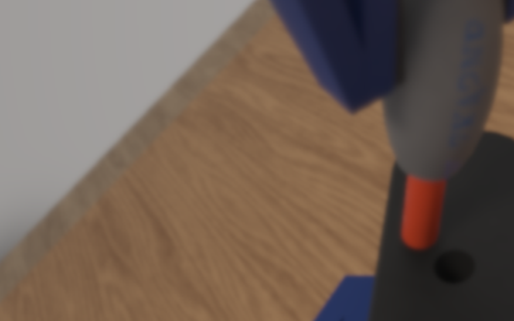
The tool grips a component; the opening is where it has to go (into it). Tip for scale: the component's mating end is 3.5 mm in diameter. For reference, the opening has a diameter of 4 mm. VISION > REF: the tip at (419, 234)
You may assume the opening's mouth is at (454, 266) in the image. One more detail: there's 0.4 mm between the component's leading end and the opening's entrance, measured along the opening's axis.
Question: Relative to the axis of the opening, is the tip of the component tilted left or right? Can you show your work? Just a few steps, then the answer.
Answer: Tip at (419, 234)
20 mm back along its center line: (439, 79)
If it were straight, that would be at (405, 77)
The difference has a component of 33.6 px right
At about 11.8 px/mm, that's 33.6 / 11.8 = 2.8 mm
Its rear end leans asin(2.8 / 20) = 8° that way, so its tip points left
So: Left
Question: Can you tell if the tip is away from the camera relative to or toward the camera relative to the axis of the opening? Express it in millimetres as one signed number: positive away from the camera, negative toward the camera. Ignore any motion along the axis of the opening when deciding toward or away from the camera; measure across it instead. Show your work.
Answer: Tip at (419, 234), opening at (454, 266)
Gap along the axis ≈ 0.4 mm
Pushed straight in, it lands at (419, 237)
Its miss has a component of 32.3 px away from the camera
Scale that way ≈ 8.2 px/mm
Offset = 32.3 / 8.2 = 3.9 mm
So: 3.9
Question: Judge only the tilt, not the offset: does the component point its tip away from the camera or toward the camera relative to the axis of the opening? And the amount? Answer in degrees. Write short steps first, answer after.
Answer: If it were straight, the component would be seen about 41° from end-on
It's seen about 40° from end-on
Its rear end leans 41 - 40 = 1° toward the camera, so its tip points away from the camera
So: Away, 1 degree
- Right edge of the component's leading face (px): (437, 234)
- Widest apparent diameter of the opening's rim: 42 px
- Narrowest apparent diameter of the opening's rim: 34 px
